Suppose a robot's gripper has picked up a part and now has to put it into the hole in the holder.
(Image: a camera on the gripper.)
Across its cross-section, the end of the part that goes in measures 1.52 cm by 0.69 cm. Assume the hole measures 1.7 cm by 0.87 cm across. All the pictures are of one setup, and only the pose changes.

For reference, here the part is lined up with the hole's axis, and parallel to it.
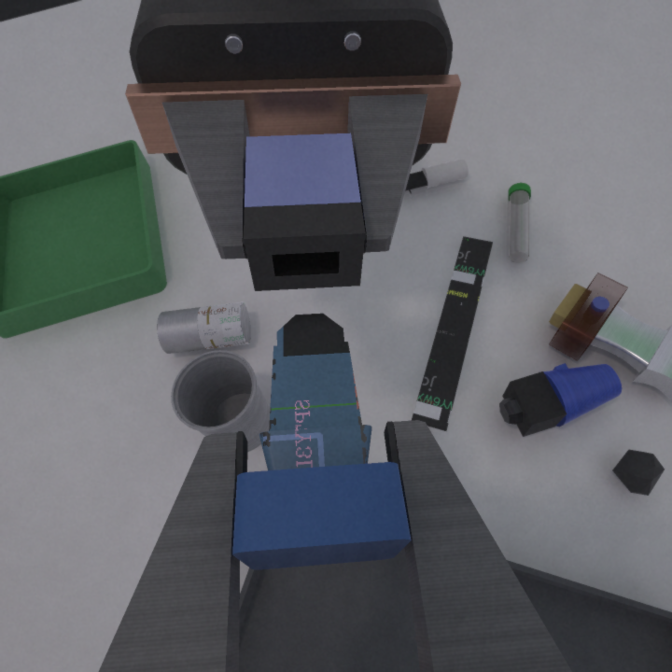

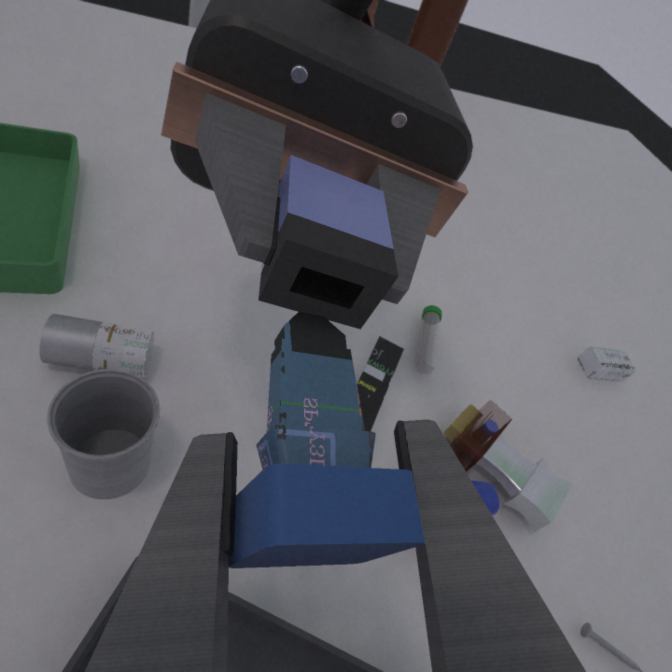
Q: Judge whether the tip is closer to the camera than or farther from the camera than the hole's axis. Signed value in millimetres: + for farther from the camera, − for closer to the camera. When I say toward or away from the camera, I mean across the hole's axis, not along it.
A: 1
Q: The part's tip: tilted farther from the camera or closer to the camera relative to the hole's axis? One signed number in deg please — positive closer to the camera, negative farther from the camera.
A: 10
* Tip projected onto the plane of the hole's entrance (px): (309, 293)
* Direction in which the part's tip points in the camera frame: [-0.08, -0.86, 0.51]

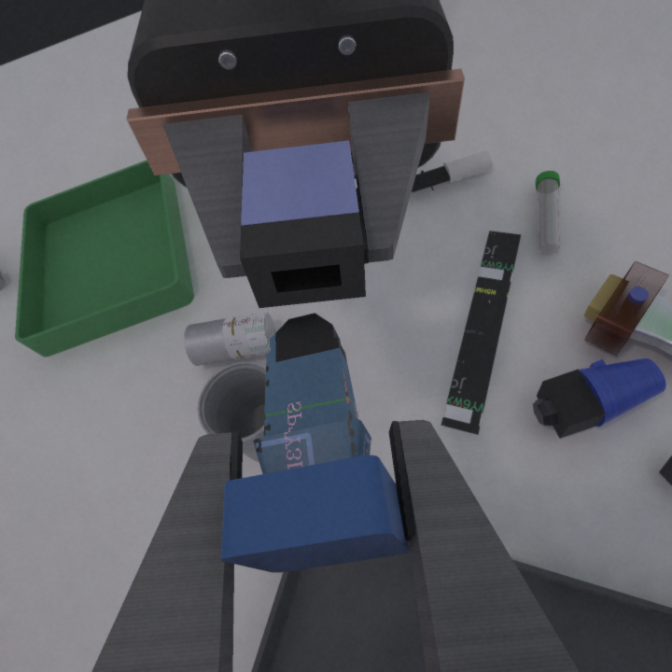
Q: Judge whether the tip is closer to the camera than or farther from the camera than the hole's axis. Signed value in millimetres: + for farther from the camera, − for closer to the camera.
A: 1
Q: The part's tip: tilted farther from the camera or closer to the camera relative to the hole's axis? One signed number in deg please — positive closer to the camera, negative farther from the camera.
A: -1
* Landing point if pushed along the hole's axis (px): (301, 281)
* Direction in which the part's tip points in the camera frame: [-0.11, -0.84, 0.53]

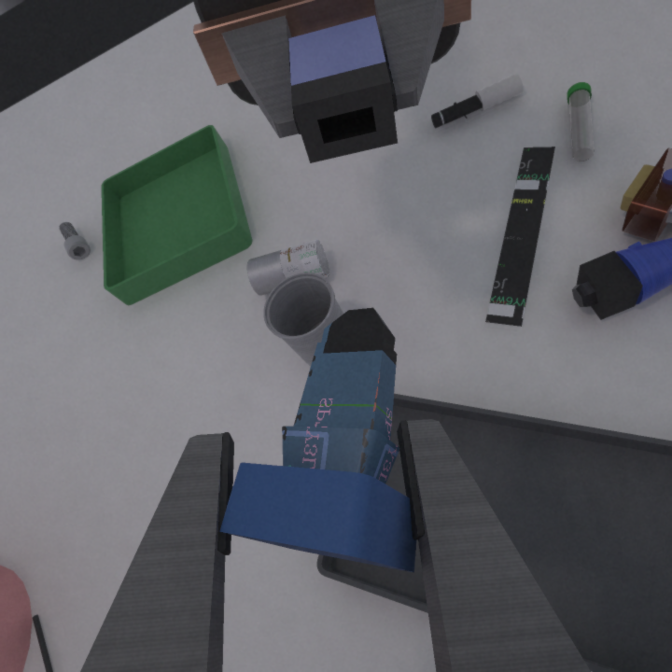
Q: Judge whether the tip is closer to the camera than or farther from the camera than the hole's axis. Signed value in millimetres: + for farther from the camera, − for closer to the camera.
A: 1
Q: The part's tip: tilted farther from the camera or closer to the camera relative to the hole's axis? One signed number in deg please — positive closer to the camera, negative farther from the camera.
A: 4
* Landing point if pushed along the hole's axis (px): (340, 130)
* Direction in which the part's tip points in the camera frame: [0.18, -0.88, 0.43]

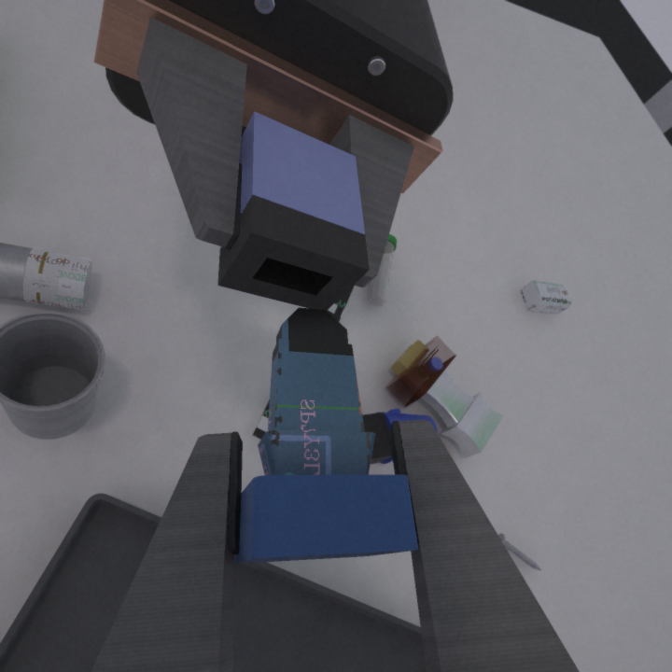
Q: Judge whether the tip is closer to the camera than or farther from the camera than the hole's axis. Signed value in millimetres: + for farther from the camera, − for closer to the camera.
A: 4
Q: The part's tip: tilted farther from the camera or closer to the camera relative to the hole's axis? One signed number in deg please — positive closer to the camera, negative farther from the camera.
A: 3
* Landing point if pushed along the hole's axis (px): (309, 287)
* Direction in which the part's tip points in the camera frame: [-0.06, -0.90, 0.44]

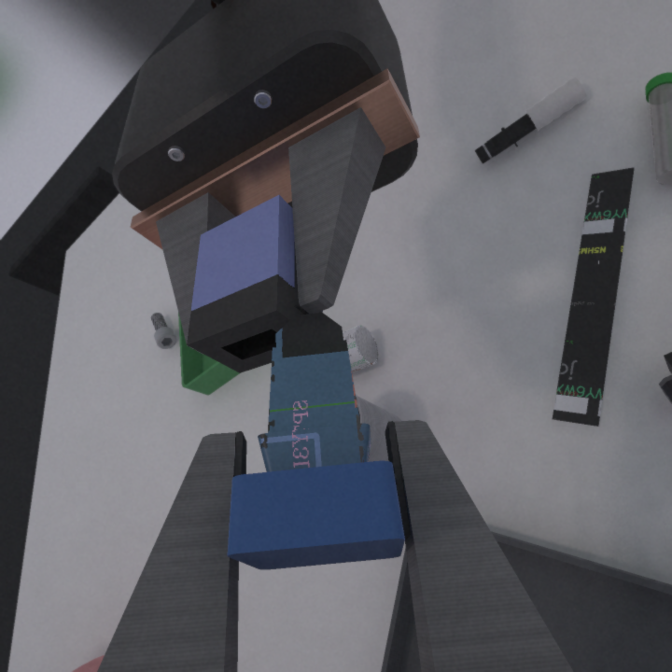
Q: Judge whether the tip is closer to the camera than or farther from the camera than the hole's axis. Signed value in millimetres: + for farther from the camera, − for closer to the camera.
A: -15
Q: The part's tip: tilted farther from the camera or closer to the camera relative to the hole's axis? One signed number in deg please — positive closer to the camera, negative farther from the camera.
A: -1
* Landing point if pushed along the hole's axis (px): (309, 316)
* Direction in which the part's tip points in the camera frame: [-0.08, -0.86, 0.51]

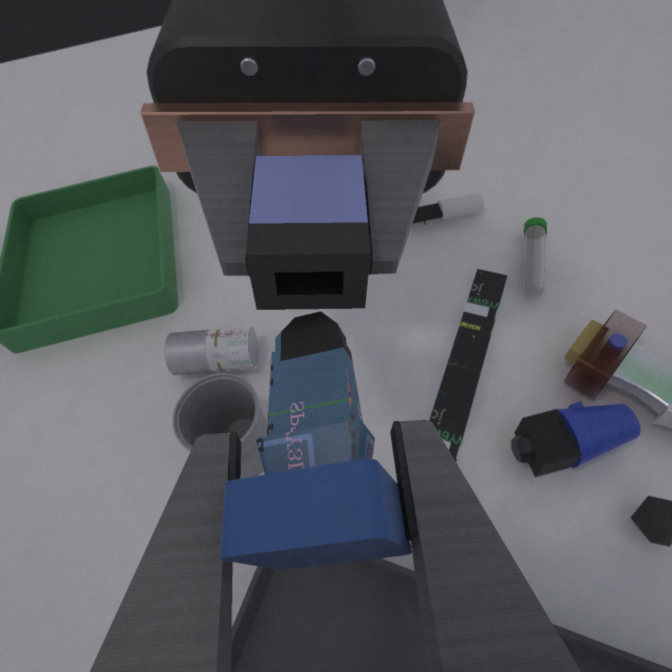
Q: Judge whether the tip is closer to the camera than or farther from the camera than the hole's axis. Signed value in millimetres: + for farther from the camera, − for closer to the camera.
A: 1
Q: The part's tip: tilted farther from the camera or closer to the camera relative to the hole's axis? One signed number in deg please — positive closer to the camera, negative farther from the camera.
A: 4
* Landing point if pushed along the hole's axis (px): (309, 285)
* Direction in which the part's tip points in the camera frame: [-0.08, -0.86, 0.51]

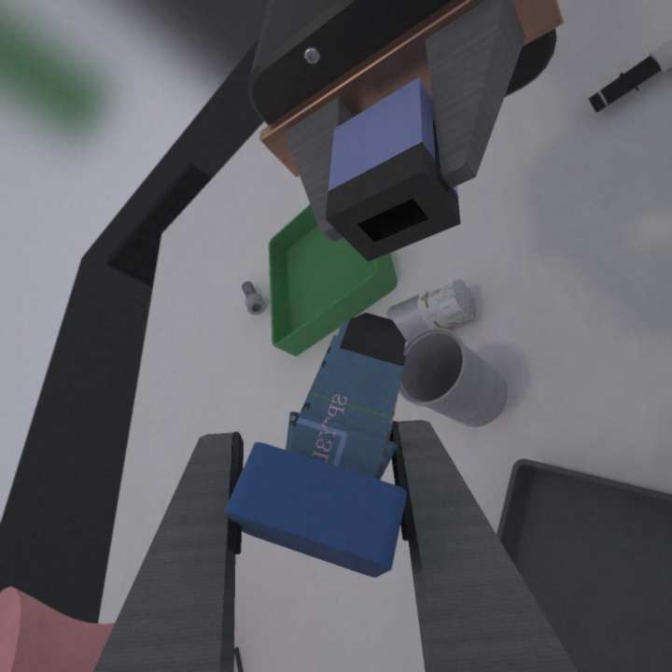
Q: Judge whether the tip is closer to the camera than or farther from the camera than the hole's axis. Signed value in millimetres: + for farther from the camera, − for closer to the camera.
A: 2
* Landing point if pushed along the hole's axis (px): (380, 227)
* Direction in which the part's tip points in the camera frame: [0.29, -0.83, 0.48]
